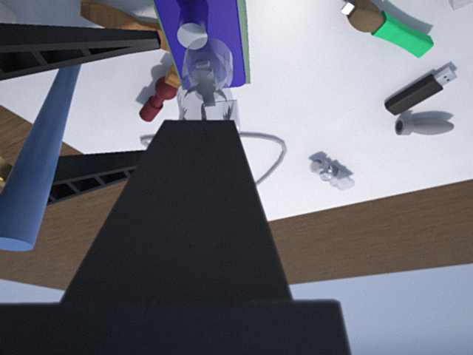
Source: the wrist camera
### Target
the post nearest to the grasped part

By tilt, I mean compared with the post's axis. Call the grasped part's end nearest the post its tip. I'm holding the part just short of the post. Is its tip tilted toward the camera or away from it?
Away from the camera.
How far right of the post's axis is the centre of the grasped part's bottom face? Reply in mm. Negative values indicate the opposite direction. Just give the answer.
7.0
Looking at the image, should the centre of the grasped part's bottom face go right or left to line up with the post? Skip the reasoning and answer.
Left
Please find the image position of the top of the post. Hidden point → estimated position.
[192, 36]
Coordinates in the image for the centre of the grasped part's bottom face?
[208, 59]
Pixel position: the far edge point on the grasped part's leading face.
[206, 80]
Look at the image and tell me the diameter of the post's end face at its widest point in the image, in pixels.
30 px
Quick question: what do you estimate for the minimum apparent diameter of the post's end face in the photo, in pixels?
26 px
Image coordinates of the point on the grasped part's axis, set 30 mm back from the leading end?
[205, 108]
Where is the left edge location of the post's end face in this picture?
[177, 34]
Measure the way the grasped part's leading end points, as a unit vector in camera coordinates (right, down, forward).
[-0.02, -0.77, 0.64]
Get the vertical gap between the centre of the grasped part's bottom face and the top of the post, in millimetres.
13.4 mm
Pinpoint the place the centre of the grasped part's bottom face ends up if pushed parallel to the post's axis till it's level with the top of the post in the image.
[209, 37]
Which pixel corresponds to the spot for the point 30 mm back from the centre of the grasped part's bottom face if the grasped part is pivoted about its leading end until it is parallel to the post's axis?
[206, 119]
